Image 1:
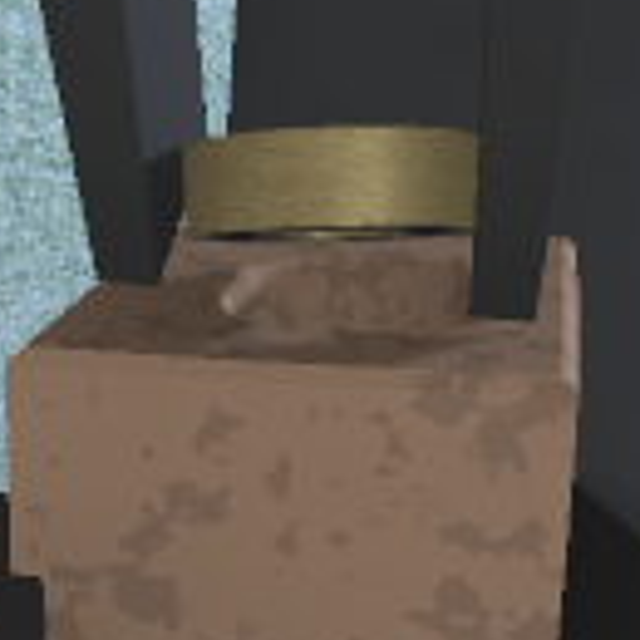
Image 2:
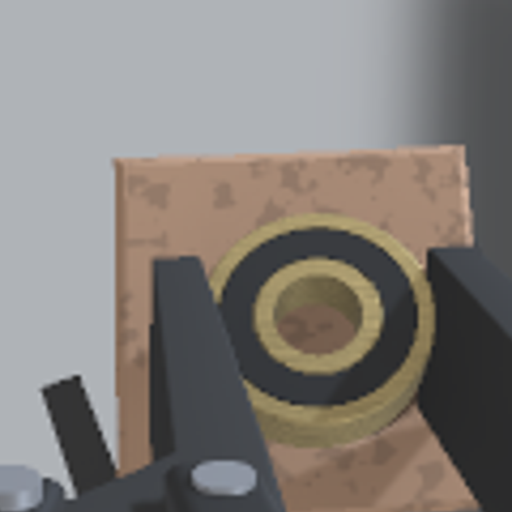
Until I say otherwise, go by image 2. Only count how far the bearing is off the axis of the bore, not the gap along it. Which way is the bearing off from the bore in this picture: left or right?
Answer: left
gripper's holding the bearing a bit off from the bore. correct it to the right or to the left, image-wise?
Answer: to the right
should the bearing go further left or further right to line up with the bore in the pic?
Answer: further right
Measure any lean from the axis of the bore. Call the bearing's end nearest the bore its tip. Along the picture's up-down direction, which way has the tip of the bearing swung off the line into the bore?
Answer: Downward
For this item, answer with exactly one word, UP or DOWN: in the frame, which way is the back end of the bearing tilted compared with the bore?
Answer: UP
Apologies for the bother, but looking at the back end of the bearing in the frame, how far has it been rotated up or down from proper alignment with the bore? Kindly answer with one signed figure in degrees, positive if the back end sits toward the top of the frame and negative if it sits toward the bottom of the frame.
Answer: +16.2°
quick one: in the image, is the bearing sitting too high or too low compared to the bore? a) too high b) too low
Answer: b
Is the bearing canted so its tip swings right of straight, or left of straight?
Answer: Right
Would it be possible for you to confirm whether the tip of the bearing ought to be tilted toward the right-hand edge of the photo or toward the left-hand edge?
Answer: It ought to be tilted toward the left-hand edge.
